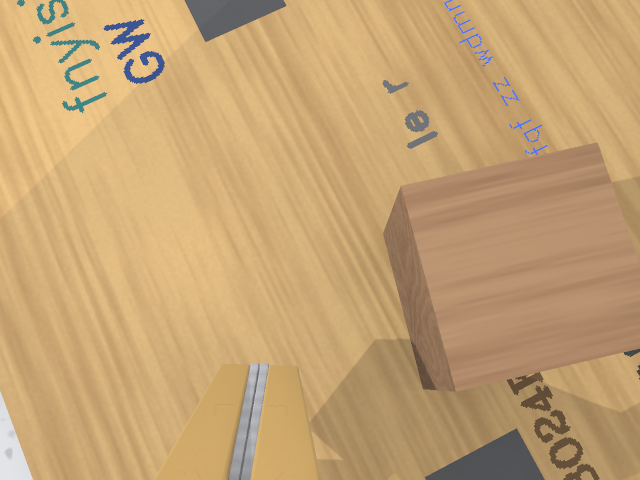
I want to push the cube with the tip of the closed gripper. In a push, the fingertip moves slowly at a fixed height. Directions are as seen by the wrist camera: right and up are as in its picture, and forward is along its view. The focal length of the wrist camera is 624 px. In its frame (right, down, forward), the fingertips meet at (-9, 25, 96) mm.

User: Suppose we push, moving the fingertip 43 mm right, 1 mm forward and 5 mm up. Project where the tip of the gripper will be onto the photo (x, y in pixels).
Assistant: (537, 373)

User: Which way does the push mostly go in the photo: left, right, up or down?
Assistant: right

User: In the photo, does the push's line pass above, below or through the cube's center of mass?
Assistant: Below it

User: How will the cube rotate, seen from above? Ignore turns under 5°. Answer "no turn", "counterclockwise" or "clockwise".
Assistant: counterclockwise

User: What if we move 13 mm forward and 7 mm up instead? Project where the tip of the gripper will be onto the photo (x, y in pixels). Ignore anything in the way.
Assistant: (268, 345)
